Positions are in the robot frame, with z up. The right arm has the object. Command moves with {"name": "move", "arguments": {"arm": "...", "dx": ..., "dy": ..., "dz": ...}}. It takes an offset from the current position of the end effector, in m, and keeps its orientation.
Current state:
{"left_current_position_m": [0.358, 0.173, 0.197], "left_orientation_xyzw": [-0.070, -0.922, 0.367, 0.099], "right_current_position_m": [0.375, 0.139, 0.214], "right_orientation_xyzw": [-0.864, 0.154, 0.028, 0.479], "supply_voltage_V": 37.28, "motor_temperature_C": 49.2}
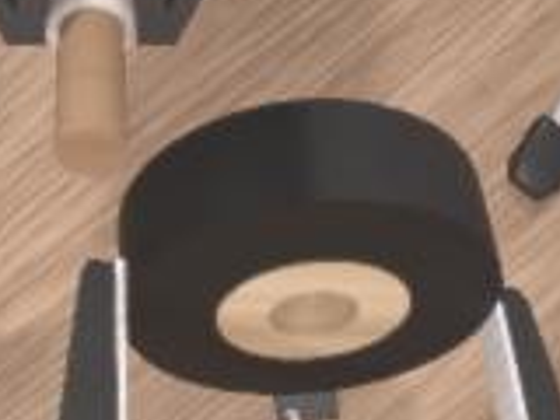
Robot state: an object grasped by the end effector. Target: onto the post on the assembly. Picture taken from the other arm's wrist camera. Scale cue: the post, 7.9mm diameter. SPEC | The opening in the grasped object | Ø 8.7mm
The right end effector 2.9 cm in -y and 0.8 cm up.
{"name": "move", "arguments": {"arm": "right", "dx": 0.000, "dy": -0.029, "dz": 0.008}}
